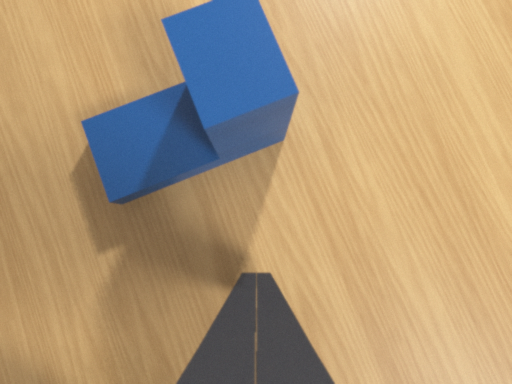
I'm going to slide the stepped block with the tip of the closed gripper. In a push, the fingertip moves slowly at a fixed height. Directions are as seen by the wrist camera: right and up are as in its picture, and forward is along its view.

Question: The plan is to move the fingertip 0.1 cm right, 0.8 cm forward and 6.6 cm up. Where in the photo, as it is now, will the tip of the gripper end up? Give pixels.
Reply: (259, 124)

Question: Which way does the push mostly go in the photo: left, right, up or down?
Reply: up

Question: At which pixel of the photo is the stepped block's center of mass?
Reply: (210, 107)

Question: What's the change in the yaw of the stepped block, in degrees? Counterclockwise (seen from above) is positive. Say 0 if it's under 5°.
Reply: 21
